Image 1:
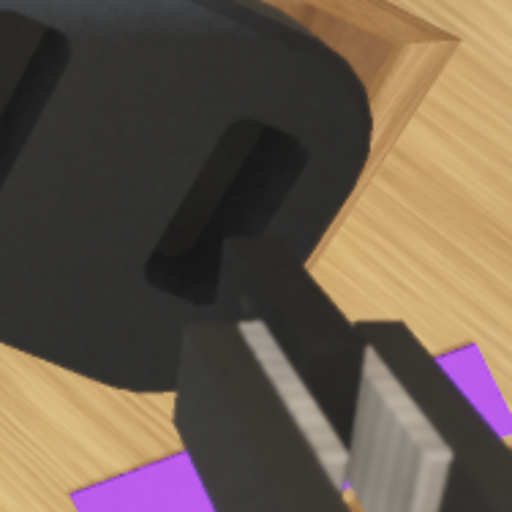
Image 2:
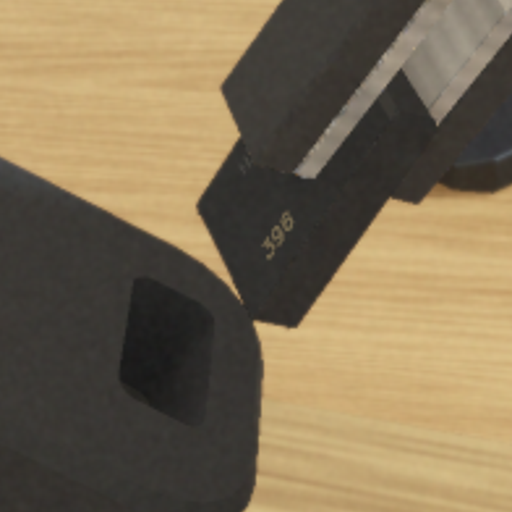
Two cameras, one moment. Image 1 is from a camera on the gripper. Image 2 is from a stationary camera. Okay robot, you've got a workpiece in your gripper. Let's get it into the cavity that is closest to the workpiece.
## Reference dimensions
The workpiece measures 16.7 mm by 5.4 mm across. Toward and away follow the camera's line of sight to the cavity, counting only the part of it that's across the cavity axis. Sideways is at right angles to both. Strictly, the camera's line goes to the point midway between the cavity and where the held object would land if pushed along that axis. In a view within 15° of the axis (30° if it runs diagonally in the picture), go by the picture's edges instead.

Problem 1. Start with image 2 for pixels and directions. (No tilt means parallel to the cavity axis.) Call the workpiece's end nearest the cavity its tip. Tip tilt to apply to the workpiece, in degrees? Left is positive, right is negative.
+2°
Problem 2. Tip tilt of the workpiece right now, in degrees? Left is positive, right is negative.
-2°
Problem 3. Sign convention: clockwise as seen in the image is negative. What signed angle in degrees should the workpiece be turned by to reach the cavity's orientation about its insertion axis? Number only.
-25
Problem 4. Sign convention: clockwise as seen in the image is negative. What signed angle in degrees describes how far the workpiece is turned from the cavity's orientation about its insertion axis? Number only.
25
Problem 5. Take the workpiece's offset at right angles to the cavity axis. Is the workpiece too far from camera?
No
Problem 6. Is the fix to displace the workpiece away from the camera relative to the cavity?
Yes
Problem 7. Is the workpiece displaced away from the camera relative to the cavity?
No
